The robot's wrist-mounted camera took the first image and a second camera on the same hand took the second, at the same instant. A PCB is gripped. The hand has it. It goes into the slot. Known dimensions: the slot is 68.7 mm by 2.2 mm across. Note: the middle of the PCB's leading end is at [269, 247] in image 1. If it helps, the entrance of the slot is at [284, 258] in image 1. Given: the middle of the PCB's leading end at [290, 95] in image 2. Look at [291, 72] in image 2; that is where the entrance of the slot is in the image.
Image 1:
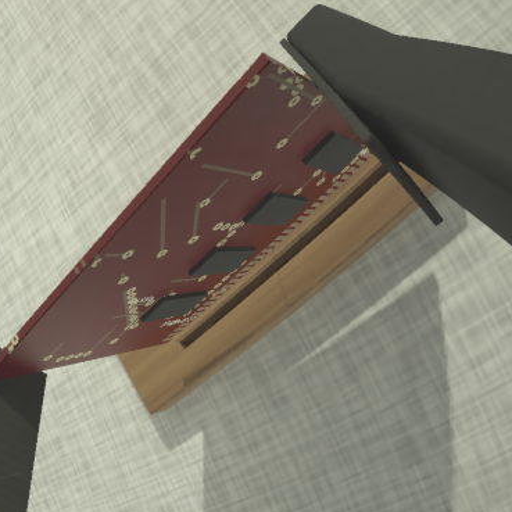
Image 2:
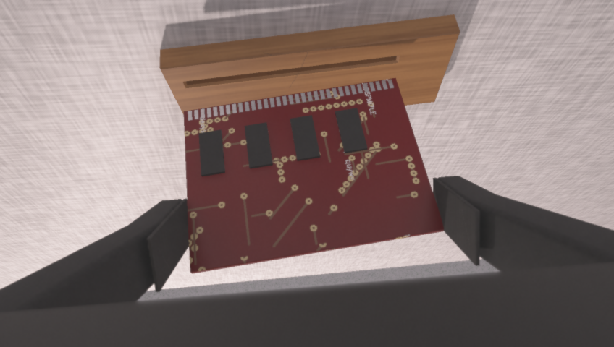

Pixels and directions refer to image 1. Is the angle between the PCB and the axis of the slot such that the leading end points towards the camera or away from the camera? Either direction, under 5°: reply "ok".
ok

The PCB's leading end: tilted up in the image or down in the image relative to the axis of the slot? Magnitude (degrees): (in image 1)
up, 3°

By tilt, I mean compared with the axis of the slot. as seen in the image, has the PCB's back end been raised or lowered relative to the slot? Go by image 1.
it's been lowered.

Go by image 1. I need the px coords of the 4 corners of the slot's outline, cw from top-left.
[180, 340], [396, 149], [402, 157], [184, 348]

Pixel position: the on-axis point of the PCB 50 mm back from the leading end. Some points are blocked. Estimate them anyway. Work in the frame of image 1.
[104, 251]

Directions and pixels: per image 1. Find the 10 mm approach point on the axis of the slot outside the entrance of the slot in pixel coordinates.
[264, 256]

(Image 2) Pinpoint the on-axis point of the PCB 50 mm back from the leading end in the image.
[317, 243]

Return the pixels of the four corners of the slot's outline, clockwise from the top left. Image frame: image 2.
[187, 82], [395, 57], [394, 61], [189, 86]

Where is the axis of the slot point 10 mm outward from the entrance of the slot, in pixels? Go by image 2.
[295, 97]

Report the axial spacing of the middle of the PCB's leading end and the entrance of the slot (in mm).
8.1 mm

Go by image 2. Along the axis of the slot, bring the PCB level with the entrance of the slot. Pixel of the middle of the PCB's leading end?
[287, 75]

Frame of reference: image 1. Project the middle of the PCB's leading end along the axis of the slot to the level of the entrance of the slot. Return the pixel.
[285, 249]
